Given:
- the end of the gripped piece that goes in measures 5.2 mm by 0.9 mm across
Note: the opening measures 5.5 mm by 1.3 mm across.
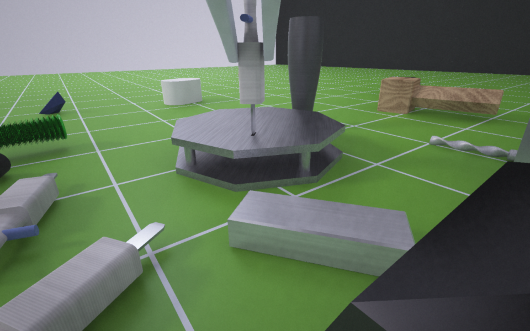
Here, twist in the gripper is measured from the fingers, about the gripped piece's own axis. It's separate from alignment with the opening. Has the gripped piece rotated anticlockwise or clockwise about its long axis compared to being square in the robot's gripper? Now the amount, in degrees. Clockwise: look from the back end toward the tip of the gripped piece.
Hard to tell from this view: probably between 28° clockwise and 14° anticlockwise. I'd look again from closer, or from another side.
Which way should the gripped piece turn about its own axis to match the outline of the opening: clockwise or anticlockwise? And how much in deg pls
Can't tell exactly from this view: somewhere between 20° clockwise and 23° anticlockwise. I'd look again from closer, or from another side.
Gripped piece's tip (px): (253, 133)
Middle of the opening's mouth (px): (253, 133)
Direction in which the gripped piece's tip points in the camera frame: [0.01, 0.92, 0.39]
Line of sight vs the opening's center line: 74°
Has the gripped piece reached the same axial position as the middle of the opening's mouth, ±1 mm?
Yes
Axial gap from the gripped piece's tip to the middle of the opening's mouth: 0 mm
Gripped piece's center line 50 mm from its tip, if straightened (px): (250, 13)
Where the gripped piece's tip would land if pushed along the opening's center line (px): (253, 133)
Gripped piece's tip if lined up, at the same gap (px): (253, 133)
